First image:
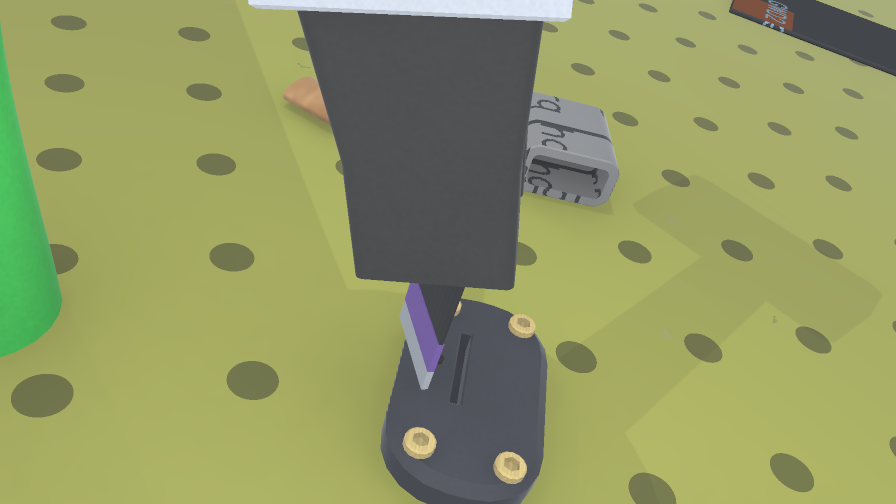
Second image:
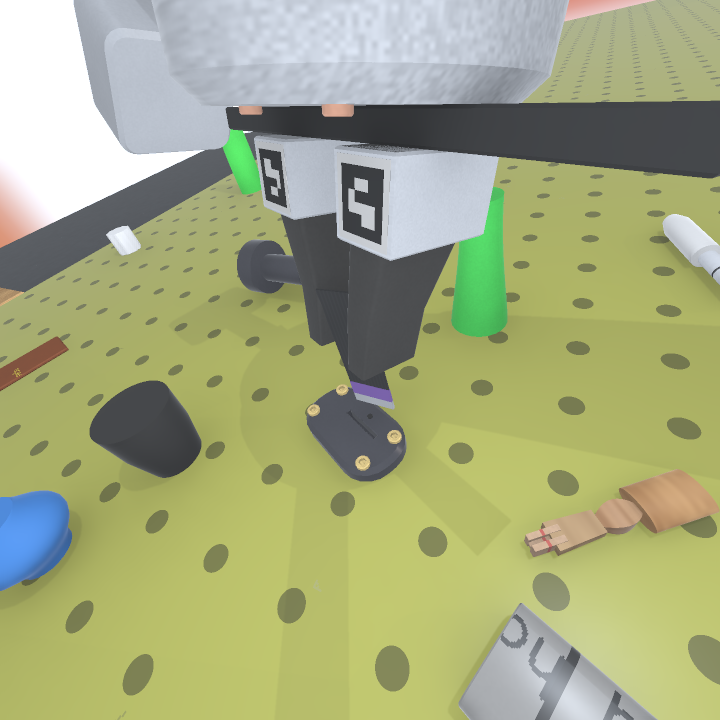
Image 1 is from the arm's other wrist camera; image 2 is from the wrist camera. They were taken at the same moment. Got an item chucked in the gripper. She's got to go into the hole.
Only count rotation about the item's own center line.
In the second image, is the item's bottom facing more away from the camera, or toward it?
away

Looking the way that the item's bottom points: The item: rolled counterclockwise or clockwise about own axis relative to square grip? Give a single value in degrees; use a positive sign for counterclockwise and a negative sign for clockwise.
24

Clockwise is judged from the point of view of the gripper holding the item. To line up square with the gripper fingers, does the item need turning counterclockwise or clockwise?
clockwise
